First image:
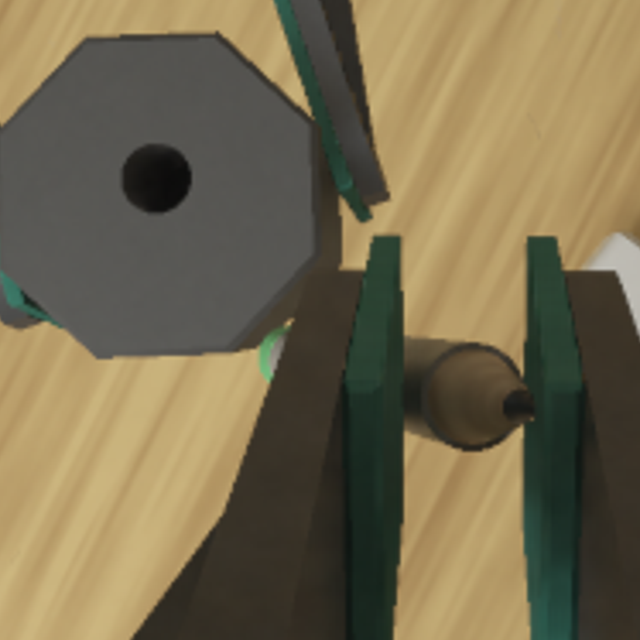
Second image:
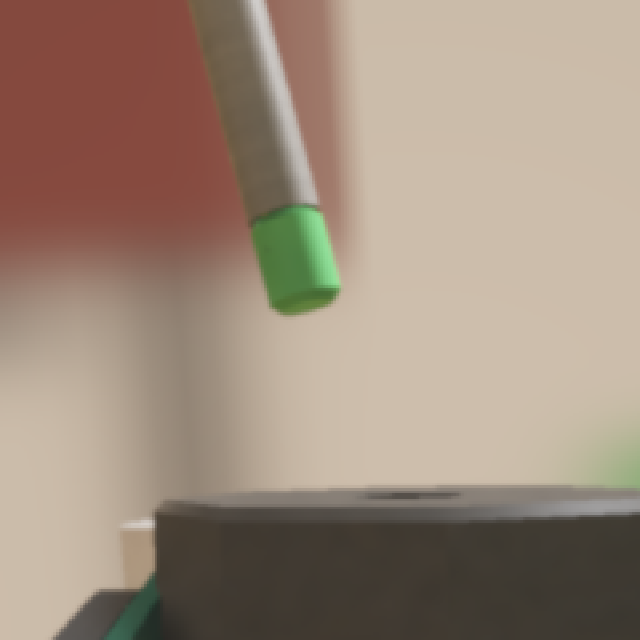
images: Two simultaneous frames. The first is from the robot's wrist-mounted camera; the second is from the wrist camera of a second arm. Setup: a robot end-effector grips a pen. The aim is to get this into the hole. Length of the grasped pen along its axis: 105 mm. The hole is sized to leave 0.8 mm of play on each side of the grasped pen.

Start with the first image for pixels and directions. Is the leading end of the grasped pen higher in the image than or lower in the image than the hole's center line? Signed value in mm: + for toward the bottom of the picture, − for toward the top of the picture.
+24.1

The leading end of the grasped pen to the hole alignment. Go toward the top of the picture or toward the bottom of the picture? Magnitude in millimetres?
24.1 mm up

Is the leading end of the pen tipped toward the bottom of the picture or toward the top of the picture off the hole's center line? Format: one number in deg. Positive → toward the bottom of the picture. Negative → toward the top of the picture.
0

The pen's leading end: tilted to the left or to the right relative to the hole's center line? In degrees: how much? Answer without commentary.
15 degrees left

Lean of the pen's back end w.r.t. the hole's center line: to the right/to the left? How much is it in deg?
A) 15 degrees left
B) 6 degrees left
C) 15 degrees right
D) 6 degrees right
C
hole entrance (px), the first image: [156, 178]
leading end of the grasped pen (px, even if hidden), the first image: [289, 357]
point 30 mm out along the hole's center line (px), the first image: [110, 160]
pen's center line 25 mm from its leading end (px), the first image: [324, 365]
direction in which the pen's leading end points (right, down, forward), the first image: [-0.26, 0.01, 0.96]
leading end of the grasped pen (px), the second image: [308, 307]
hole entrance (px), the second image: [410, 495]
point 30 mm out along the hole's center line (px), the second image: [404, 159]
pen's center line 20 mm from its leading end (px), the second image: [261, 134]
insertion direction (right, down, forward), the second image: [0.02, 1.00, 0.10]
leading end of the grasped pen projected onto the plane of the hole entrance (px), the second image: [312, 486]
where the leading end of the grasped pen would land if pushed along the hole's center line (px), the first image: [304, 353]

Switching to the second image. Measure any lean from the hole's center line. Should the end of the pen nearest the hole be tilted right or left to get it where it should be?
left

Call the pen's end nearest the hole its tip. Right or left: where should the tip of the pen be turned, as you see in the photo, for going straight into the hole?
left
